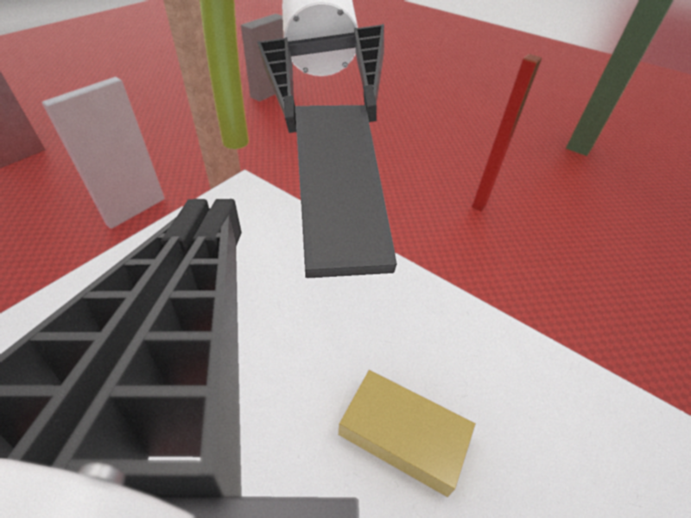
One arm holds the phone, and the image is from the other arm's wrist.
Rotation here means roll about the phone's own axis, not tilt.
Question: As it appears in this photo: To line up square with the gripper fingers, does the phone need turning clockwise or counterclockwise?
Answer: Counterclockwise
